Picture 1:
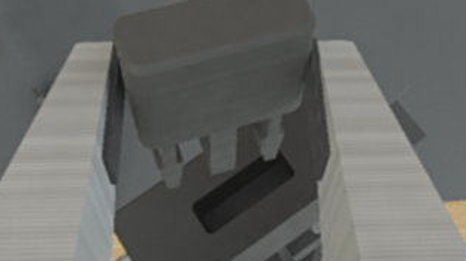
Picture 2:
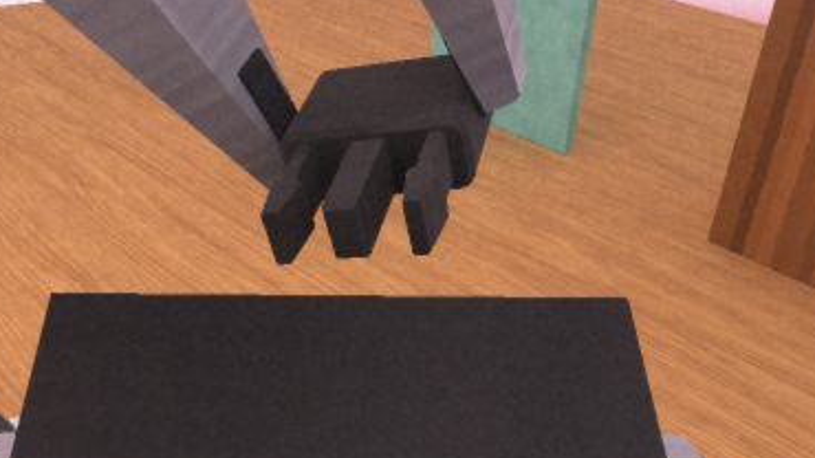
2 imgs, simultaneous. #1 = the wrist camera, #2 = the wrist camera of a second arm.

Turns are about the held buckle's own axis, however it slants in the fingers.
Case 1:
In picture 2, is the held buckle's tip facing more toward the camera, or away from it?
toward
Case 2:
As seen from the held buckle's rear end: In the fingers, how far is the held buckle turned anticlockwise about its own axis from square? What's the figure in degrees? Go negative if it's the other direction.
17
